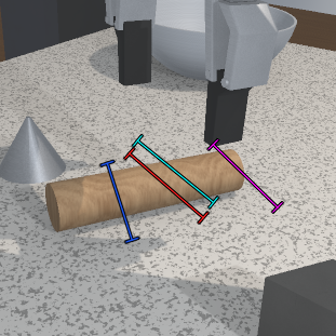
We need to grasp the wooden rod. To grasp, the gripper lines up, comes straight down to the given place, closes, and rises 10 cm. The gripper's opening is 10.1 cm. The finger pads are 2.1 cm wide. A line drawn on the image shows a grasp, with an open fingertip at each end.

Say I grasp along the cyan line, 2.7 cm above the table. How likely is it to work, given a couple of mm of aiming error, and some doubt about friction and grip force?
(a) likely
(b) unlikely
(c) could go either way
b
